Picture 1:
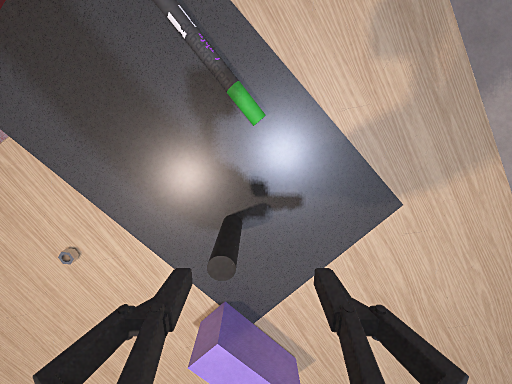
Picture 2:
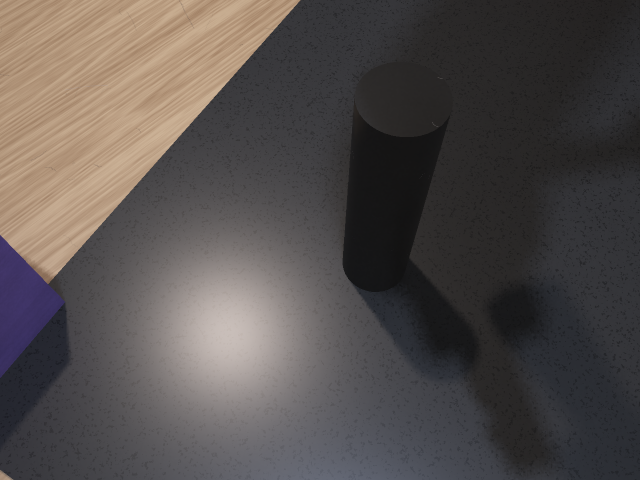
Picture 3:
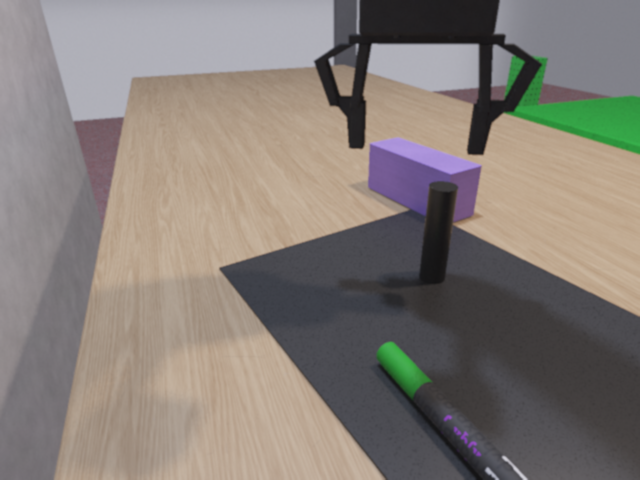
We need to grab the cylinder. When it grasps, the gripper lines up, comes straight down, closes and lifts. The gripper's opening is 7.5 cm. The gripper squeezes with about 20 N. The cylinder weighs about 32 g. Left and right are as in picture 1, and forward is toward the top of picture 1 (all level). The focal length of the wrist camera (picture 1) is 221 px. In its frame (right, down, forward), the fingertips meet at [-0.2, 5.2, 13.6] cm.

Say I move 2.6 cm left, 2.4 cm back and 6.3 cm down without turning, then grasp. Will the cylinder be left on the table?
No
